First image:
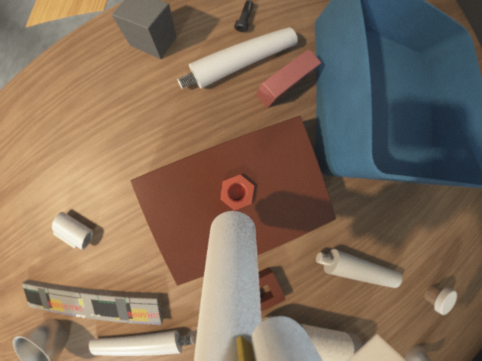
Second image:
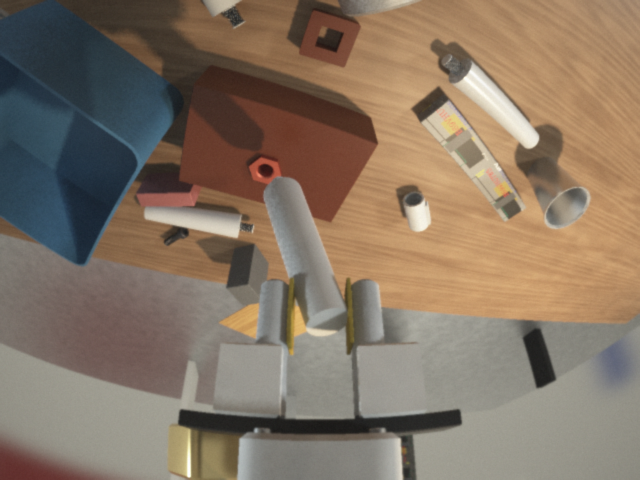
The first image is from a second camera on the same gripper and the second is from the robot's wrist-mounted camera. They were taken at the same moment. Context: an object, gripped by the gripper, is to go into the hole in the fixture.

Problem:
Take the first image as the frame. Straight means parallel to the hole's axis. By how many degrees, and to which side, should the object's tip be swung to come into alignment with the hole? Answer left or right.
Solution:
6 degrees, left
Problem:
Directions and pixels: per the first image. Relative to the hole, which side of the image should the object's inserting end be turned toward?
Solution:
Left
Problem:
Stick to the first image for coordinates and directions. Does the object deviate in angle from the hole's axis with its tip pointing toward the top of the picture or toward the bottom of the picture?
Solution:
Up
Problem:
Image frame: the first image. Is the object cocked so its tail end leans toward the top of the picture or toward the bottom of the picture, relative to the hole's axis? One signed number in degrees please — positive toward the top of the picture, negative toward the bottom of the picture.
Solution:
-16
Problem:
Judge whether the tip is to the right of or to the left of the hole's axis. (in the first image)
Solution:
Left
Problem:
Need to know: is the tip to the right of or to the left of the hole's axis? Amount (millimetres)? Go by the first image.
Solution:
Left, 4 mm
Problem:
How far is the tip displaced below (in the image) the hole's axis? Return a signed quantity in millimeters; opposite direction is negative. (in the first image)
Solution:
13
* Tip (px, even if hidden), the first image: [233, 218]
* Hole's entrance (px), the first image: [237, 192]
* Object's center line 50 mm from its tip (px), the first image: [231, 278]
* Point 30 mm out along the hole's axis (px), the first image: [243, 197]
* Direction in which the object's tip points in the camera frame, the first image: [-0.01, -0.31, 0.95]
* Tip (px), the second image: [278, 183]
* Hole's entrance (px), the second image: [265, 171]
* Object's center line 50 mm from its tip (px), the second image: [295, 231]
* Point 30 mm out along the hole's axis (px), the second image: [259, 200]
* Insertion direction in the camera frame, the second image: [0.00, -0.74, 0.67]
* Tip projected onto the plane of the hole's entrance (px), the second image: [281, 163]
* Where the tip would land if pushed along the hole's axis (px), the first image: [230, 212]
